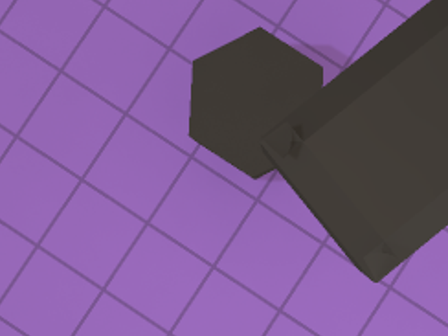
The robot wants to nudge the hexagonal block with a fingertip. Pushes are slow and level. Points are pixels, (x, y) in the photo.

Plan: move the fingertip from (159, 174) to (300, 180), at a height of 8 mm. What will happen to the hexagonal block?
It slides, and turns counterclockwise by about 25° (seen from above).
